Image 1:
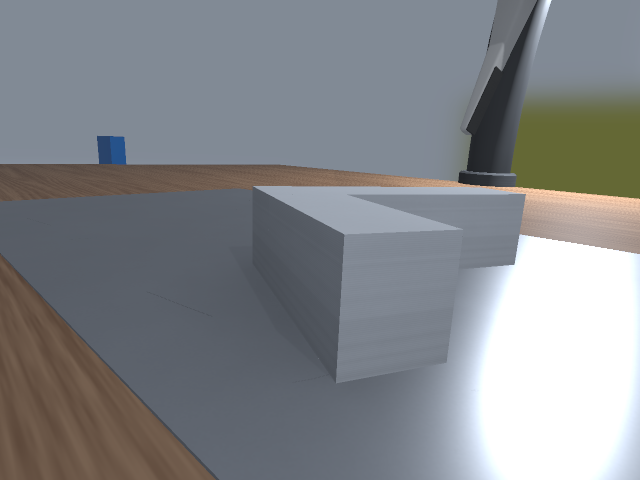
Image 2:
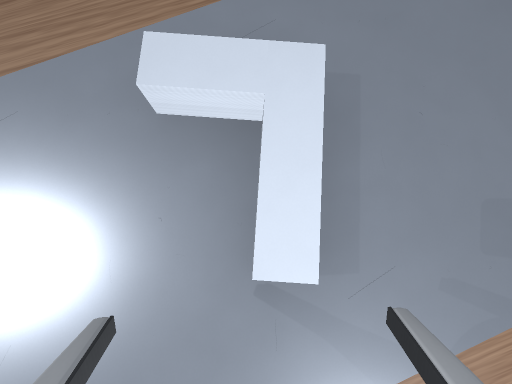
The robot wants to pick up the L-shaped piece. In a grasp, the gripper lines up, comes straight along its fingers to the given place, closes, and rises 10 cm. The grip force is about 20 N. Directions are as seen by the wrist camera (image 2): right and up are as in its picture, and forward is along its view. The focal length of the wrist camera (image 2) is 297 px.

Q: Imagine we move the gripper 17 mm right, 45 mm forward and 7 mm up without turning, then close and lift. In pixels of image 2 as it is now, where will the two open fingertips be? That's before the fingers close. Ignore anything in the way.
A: (196, 267) and (381, 262)

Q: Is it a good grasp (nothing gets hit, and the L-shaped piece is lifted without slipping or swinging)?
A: Yes
